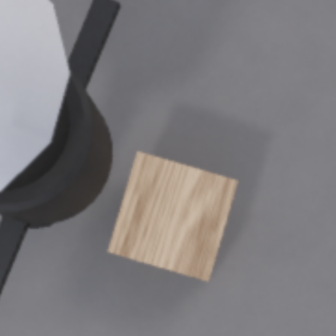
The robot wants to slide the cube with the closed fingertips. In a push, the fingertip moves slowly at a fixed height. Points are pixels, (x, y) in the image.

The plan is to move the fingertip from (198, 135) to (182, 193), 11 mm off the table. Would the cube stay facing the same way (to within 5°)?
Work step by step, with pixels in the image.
In the image, it goes mostly down.
The center of mass is at (175, 220).
The push's line passes through the center of mass.
Pushing down, through the center of mass, slides it with almost no turn.
Answer: Yes.
